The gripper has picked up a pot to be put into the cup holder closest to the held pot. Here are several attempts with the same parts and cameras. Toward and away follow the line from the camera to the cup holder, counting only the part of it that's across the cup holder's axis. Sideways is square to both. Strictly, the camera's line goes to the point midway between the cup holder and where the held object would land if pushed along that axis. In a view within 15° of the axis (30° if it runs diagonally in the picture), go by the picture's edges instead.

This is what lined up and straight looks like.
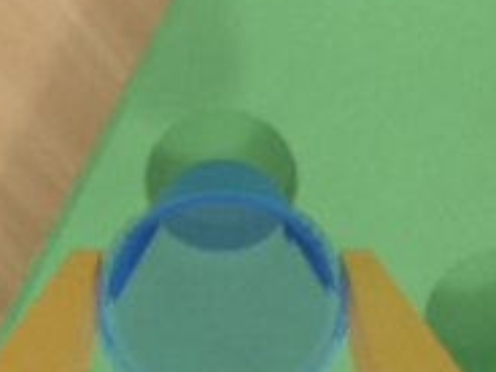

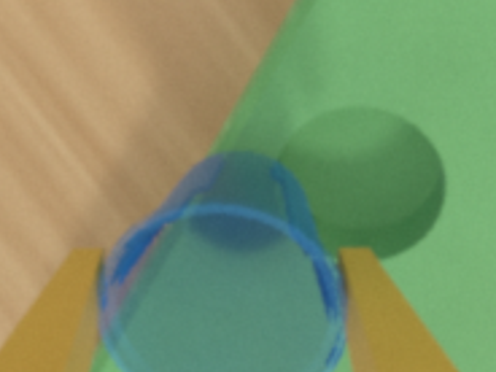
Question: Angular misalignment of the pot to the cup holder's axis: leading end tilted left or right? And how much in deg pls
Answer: Left, 2 deg

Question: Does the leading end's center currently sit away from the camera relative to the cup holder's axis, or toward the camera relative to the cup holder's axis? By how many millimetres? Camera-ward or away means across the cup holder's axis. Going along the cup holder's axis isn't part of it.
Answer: Away, 6.7 mm
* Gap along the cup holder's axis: 2.3 mm

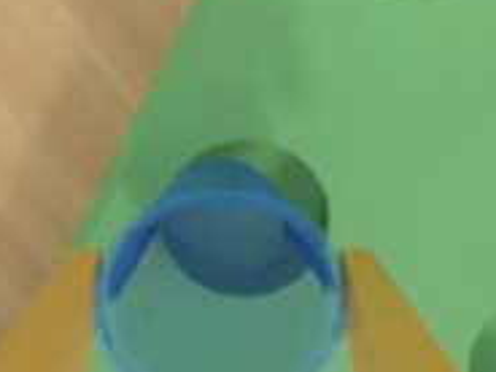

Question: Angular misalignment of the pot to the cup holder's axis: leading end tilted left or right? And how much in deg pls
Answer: 0 deg

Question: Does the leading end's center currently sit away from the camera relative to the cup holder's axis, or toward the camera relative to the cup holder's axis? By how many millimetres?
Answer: Away, 0.2 mm
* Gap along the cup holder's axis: 0.1 mm

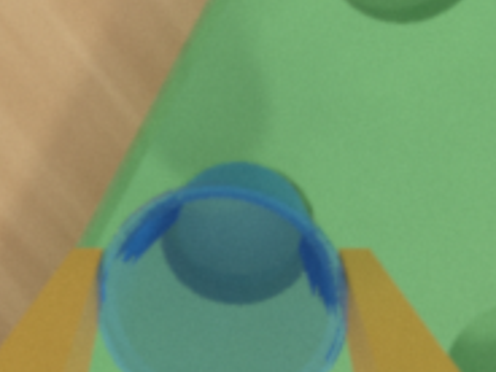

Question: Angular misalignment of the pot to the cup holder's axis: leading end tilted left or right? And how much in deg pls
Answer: Right, 6 deg

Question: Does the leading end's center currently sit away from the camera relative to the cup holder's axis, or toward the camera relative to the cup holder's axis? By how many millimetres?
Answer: Toward, 6.8 mm
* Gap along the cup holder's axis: 11.9 mm

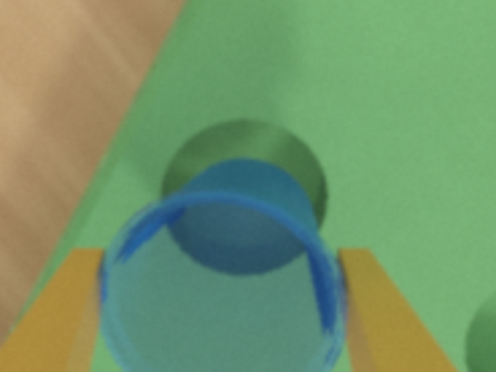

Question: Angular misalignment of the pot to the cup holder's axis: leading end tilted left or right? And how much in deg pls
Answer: Right, 9 deg

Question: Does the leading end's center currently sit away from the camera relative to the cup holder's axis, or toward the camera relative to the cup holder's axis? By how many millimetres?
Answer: Away, 3.0 mm
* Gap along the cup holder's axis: 2.1 mm

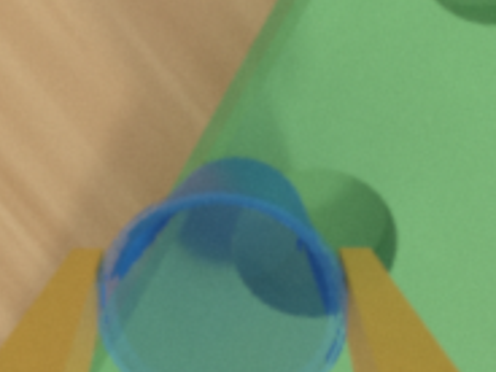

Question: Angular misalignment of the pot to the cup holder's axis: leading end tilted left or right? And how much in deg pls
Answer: Right, 5 deg

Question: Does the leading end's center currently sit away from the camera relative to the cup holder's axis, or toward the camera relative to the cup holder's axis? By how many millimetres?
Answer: Toward, 6.7 mm
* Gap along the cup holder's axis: 1.3 mm

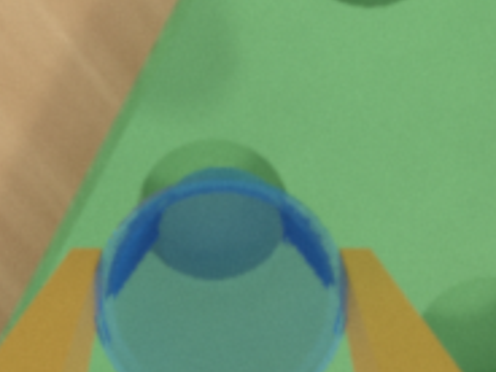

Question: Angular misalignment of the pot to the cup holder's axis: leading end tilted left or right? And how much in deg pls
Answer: 0 deg

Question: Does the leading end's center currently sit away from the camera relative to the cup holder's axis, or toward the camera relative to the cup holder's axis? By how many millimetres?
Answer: Toward, 4.6 mm
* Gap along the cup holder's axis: 19.5 mm

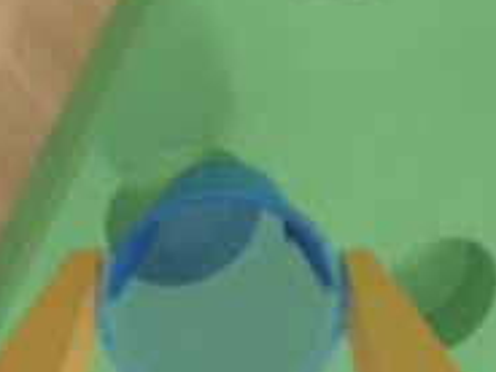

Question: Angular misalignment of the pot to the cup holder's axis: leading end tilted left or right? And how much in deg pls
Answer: Right, 13 deg

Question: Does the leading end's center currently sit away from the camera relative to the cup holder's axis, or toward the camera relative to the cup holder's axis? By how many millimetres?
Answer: Toward, 2.0 mm
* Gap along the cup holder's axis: 9.3 mm
